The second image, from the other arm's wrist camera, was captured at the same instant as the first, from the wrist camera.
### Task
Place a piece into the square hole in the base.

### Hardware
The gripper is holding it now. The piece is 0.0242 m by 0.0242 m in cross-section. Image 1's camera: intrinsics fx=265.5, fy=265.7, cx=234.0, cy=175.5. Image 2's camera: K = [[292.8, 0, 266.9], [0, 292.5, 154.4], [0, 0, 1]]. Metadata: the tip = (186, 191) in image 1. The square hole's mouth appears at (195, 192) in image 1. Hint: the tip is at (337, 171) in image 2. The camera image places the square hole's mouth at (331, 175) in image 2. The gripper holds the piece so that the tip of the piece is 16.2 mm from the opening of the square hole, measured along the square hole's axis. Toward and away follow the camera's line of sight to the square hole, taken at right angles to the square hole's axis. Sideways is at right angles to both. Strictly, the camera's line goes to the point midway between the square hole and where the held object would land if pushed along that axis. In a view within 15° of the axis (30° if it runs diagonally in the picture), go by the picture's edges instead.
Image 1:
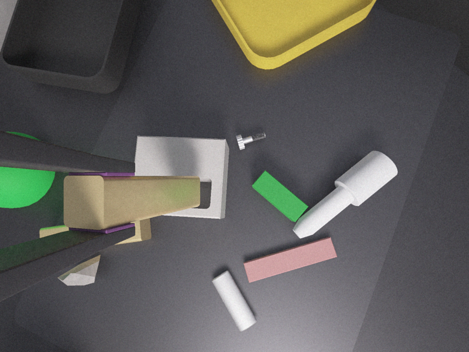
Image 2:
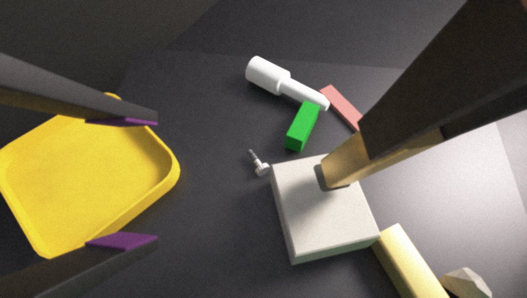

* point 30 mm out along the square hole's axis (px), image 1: (187, 189)
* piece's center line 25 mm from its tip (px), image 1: (168, 192)
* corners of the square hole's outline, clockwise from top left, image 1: (181, 176), (212, 178), (210, 209), (179, 207)
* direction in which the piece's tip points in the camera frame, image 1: [0.33, 0.00, 0.95]
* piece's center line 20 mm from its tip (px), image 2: (348, 164)
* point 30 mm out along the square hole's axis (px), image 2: (338, 158)
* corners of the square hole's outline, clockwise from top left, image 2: (312, 165), (341, 159), (352, 186), (321, 192)
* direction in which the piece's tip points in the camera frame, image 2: [-0.19, 0.30, 0.93]
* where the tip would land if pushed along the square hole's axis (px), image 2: (333, 179)
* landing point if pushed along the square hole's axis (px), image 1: (190, 192)
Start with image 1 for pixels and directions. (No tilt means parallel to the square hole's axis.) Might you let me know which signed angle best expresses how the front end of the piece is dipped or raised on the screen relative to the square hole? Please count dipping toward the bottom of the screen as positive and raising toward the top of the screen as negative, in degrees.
-7°
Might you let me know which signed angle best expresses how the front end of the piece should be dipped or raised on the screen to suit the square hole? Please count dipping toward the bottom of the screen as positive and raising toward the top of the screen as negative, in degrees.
+7°
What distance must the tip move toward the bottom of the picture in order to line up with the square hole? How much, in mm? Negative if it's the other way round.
0.2
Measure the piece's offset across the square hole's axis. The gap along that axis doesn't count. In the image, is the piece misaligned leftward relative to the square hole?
Yes
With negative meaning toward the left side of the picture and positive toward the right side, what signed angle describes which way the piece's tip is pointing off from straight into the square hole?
+15°
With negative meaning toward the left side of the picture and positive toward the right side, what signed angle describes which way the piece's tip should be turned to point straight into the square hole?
-15°
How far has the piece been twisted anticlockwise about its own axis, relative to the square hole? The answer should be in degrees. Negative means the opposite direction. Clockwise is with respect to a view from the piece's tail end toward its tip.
2
